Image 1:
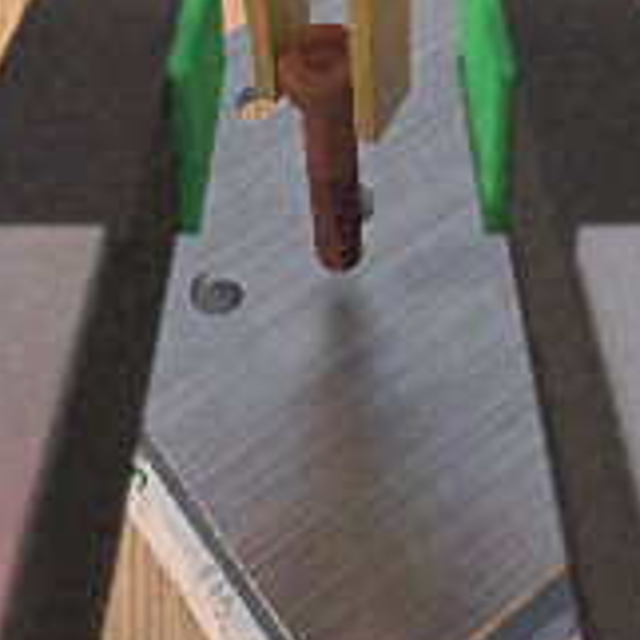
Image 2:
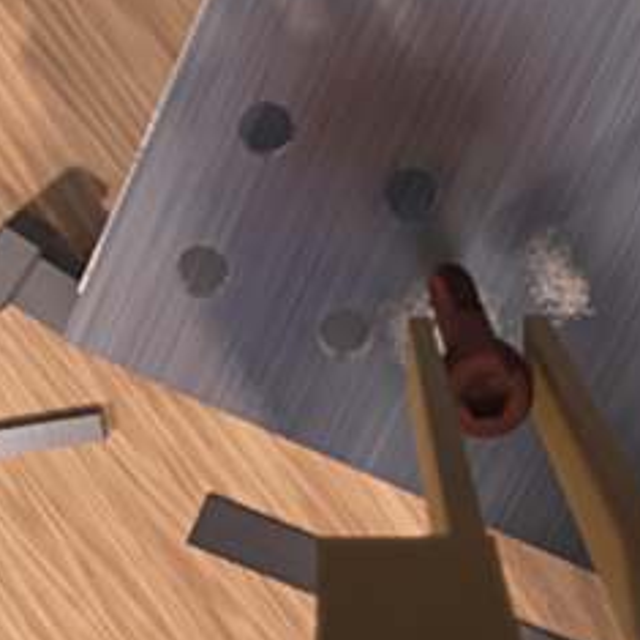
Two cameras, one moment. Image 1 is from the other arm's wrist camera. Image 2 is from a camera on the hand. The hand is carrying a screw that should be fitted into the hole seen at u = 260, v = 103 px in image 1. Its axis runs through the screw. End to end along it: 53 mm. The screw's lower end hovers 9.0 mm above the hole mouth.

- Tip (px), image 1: (339, 252)
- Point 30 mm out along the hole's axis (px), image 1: (245, 0)
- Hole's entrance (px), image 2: (266, 129)
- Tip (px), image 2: (450, 284)
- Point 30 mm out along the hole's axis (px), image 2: (255, 159)
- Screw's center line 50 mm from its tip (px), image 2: (483, 386)
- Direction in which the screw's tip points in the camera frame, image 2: [0.01, -0.19, 0.98]
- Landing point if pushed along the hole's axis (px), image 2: (445, 271)
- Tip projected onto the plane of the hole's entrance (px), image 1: (341, 278)
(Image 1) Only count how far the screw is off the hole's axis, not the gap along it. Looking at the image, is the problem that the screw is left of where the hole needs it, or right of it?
It's right of it.
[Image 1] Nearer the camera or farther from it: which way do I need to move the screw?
Farther from it.
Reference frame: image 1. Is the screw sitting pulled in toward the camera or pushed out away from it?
Pulled in toward the camera, 38 mm.
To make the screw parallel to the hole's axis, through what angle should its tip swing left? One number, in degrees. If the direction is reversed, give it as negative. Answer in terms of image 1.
0
